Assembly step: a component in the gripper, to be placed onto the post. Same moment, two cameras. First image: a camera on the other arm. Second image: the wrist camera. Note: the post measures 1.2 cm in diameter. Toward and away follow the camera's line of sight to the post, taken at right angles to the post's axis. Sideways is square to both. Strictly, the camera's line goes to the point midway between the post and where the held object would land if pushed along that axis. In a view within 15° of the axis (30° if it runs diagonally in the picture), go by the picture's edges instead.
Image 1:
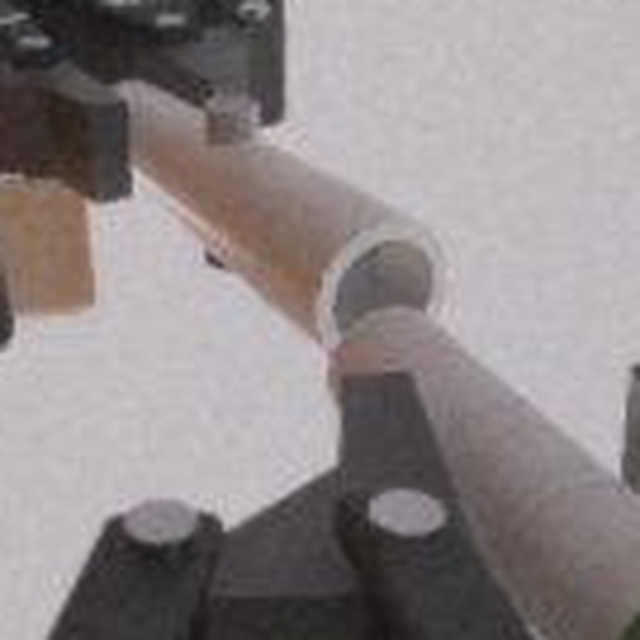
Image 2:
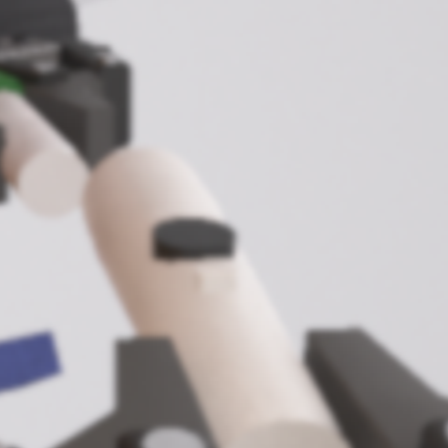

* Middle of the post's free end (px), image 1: [387, 366]
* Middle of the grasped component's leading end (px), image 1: [384, 295]
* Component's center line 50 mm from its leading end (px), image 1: [173, 149]
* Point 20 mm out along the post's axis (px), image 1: [299, 279]
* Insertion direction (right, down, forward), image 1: [0.27, 0.28, -0.92]
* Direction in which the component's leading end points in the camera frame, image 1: [0.41, 0.29, -0.87]
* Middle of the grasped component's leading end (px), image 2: [139, 201]
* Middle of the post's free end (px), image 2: [54, 184]
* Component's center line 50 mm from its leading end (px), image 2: [235, 384]
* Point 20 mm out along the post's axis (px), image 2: [89, 227]
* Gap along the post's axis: 0.0172 m
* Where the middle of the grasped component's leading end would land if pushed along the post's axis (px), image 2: [104, 166]
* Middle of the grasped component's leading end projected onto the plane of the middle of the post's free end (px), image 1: [469, 370]

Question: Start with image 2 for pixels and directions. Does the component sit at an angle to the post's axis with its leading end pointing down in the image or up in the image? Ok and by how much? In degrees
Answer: Up, 2 deg

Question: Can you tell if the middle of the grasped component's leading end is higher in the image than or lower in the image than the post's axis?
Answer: Higher

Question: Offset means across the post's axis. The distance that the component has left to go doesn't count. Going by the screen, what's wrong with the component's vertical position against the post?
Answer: It's high

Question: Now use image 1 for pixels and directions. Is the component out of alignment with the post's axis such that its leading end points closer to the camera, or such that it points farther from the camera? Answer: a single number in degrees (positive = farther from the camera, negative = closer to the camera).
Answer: 7

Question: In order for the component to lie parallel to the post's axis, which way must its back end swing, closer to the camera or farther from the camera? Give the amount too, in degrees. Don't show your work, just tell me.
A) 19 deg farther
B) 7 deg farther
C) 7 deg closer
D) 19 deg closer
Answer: B
